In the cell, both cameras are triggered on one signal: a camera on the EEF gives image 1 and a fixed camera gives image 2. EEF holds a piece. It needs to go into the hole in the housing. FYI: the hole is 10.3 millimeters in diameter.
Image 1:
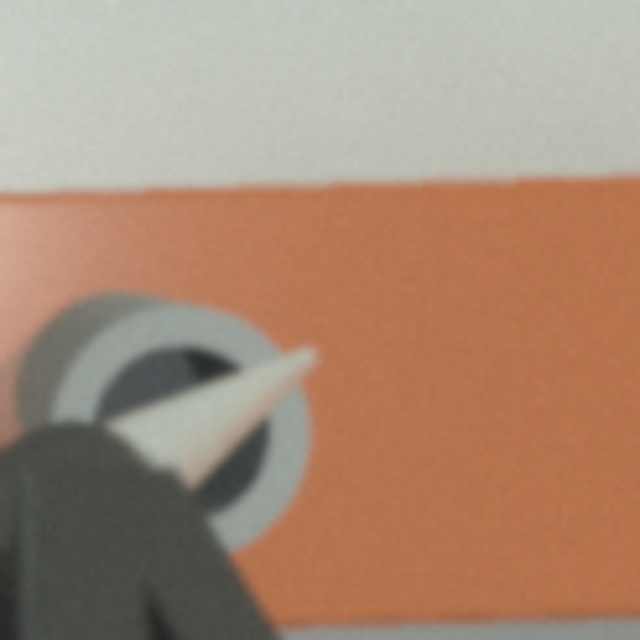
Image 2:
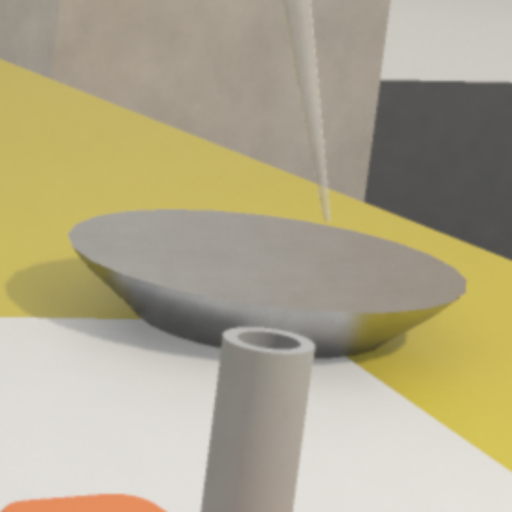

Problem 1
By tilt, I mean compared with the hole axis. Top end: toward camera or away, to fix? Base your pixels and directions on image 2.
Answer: toward
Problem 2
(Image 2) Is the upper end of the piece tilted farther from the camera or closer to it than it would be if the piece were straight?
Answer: farther
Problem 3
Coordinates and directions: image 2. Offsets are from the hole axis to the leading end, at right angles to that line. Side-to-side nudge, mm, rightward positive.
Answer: -6.7 mm
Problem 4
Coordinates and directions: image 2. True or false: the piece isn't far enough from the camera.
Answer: True
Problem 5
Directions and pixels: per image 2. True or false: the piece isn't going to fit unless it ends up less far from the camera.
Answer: False
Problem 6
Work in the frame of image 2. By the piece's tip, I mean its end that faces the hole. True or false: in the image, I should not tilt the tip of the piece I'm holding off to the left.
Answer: False
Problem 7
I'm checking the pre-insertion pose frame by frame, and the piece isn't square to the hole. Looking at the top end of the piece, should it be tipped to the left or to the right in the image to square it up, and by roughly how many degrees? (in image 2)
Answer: To the right, about 15.5°
